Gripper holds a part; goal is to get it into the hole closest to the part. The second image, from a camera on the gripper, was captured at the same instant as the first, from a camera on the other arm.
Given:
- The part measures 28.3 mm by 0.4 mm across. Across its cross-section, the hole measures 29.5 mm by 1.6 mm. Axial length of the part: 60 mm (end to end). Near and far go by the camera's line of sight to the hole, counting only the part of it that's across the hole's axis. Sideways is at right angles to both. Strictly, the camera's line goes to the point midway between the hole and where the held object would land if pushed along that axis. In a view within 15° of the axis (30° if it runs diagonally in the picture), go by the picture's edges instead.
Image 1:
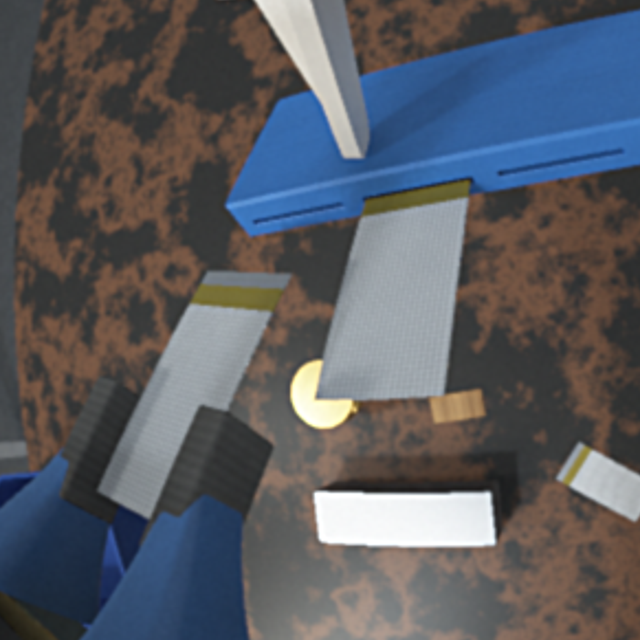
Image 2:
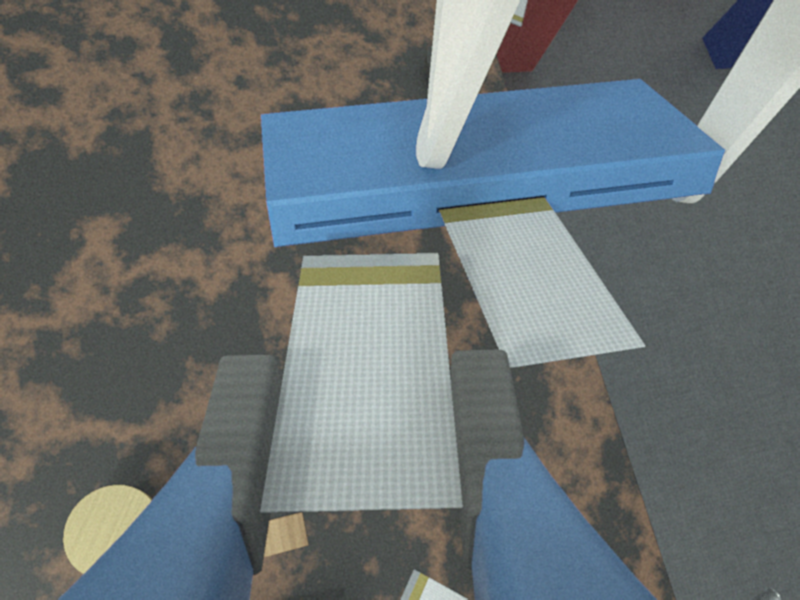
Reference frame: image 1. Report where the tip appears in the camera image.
(247, 273)

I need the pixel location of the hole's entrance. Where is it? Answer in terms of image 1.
(296, 214)

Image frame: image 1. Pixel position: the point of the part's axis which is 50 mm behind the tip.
(151, 468)

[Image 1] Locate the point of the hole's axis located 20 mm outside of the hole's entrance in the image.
(274, 273)

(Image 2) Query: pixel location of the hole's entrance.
(354, 220)

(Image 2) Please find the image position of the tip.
(370, 255)

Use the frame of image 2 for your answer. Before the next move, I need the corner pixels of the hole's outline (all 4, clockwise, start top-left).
(295, 225), (412, 211), (412, 216), (295, 230)

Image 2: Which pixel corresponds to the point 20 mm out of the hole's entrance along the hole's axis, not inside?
(366, 269)

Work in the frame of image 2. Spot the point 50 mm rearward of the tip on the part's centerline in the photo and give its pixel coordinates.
(363, 452)

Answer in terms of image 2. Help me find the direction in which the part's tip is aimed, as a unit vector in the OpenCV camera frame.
[-0.02, -0.64, 0.77]

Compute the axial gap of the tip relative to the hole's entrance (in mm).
27.0 mm

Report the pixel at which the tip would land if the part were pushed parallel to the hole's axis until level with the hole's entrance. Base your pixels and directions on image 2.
(353, 189)

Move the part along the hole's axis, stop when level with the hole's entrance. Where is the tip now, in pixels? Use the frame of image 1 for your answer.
(280, 191)

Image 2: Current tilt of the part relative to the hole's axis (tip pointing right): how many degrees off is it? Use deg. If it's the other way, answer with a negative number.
10

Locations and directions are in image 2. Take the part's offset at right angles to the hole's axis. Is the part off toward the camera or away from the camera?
toward the camera

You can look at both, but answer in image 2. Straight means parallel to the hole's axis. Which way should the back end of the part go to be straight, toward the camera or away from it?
Away from the camera, by 2°.

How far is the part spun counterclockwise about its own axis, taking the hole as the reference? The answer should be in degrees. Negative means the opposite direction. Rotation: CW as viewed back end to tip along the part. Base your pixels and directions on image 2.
0

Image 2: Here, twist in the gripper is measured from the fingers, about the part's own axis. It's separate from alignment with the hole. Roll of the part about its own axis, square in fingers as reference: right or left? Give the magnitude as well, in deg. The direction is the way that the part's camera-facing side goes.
0 degrees
